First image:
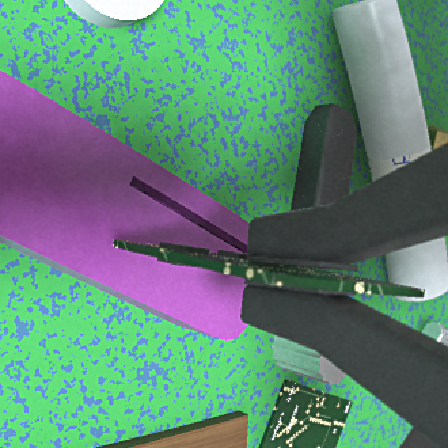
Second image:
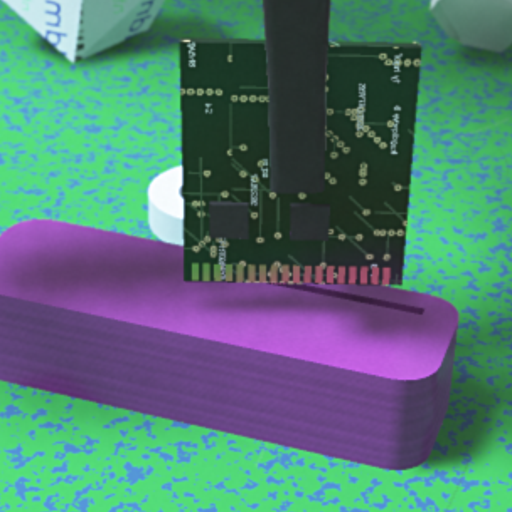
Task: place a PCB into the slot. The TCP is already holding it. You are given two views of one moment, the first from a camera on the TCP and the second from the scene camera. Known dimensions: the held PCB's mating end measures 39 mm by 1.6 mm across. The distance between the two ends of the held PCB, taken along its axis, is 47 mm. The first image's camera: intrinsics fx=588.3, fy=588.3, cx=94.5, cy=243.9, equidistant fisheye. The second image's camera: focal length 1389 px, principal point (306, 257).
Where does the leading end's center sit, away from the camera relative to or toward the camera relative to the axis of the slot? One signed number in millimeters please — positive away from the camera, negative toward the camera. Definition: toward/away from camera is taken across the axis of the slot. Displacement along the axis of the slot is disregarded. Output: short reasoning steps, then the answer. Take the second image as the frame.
The second image: leading end at (293, 281), slot at (320, 290)
The first image: leading end at (191, 252), slot at (197, 220)
Let g be the gap along the axis, d the offset away from the second image's camera, and s the offset to the right in the second image
s ≈ -5.0 mm
In the second image it looks 1.4 mm out along the axis: 0.85 g + 0.53 d + 0.01 s = 1.4
In the first image it looks 7.2 mm across the axis (down is positive): -0.99 d + 0.12 s = 7.2
Solving: g = 6.6 mm, d = -7.9 mm
Final answer: -7.9

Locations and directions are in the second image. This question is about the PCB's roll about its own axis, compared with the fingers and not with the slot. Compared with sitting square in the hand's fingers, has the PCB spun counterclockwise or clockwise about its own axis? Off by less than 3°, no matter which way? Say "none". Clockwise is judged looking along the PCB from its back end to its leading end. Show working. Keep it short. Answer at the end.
Across its leading end, its midline runs from (184, 279) to (401, 283)
Square in the fingers, that would run from (184, 280) to (401, 283)
So it's rolled about 1° clockwise
Final answer: none

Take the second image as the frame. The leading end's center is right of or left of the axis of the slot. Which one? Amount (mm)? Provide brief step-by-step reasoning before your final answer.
Leading end at (293, 281), slot at (320, 290)
Gap along the axis ≈ 6.5 mm
Pushed straight in, it lands at (291, 312)
Its miss has a component of 27.3 px left
Scale that way ≈ 5.44 px/mm
Offset = 27.3 / 5.44 = 5.0 mm
Final answer: left, 5.0 mm

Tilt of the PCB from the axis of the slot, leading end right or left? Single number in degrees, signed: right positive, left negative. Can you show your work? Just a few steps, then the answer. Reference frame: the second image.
Leading end at (293, 281)
10 mm back along its center line: (294, 234)
If it were straight, that would be at (295, 233)
The difference has a component of 0.7 px left
At about 5.7 px/mm, that's 0.7 / 5.7 = 0.1 mm
Its back end leans asin(0.1 / 10) = 1° that way, so its leading end points right
Final answer: +1

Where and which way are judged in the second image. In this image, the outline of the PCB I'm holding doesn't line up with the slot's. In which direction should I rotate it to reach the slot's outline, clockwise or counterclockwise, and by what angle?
Clockwise, 18°.

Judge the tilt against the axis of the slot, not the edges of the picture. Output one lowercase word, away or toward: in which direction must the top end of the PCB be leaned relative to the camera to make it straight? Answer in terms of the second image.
away

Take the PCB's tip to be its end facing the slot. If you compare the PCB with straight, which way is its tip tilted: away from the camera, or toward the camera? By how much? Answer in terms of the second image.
Away from the camera, 2 degrees
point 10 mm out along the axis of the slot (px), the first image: (225, 221)
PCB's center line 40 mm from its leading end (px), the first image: (330, 281)
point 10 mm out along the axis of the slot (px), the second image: (323, 244)
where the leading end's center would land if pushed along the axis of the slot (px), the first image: (174, 250)
